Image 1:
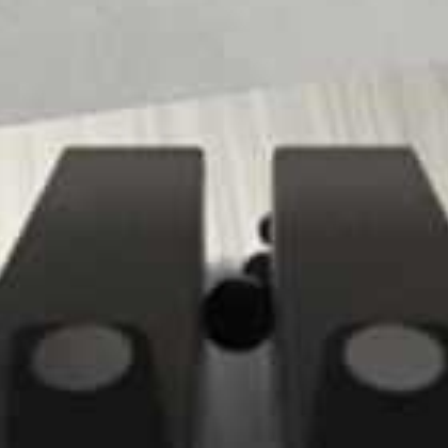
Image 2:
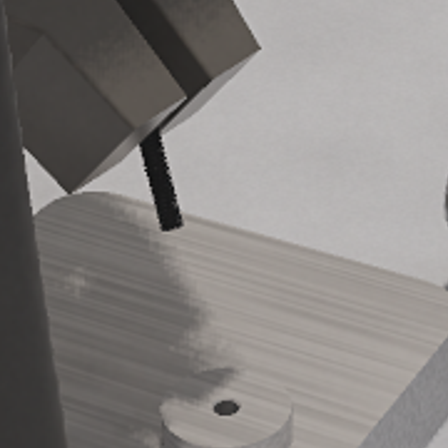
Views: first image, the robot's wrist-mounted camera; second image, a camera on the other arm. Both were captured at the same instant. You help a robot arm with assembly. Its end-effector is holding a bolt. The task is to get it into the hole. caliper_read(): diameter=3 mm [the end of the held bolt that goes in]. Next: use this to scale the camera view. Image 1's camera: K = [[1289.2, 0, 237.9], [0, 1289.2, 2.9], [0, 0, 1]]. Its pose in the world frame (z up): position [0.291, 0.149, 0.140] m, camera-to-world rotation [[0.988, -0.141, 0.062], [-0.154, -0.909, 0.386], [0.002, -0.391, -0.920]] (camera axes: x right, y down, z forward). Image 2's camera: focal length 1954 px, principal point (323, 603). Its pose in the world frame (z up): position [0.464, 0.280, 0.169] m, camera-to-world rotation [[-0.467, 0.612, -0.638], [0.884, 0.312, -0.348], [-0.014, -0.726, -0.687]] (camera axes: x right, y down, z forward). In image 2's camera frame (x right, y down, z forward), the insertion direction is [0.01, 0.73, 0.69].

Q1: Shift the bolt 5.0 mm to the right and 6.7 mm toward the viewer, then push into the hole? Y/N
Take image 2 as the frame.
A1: No. Swing the bolt's top 10° to the right and 18° toward the viewer, pivoting on its lower end. Then make that move, and guide it straight in.
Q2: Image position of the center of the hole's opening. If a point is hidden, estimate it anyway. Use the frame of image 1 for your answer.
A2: (276, 230)
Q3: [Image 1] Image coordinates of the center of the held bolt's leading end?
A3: (264, 269)
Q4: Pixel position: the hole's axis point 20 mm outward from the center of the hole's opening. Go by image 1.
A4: (283, 173)
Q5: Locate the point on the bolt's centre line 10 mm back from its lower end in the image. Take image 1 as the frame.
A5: (251, 291)
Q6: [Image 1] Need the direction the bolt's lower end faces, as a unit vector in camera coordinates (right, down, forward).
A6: [0.11, 0.06, 0.99]
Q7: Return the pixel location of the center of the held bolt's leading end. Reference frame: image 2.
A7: (172, 227)
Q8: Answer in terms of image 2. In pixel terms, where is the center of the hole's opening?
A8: (226, 406)
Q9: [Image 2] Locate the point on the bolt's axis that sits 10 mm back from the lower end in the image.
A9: (151, 145)
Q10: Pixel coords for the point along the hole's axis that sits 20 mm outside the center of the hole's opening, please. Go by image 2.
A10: (218, 271)
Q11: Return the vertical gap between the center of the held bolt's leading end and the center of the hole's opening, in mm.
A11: 22.2
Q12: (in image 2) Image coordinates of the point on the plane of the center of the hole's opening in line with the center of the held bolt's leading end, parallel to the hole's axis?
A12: (184, 377)
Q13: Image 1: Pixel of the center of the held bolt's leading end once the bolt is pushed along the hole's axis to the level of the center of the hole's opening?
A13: (259, 318)
